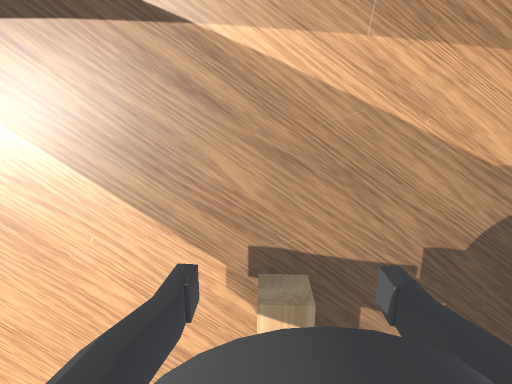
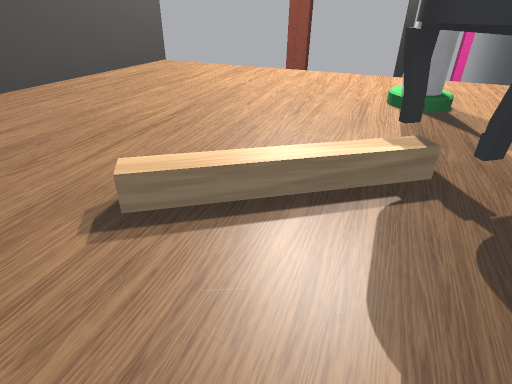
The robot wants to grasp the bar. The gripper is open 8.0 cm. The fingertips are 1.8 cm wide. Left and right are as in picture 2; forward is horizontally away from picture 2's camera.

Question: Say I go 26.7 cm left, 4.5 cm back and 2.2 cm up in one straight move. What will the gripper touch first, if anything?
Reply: Nothing
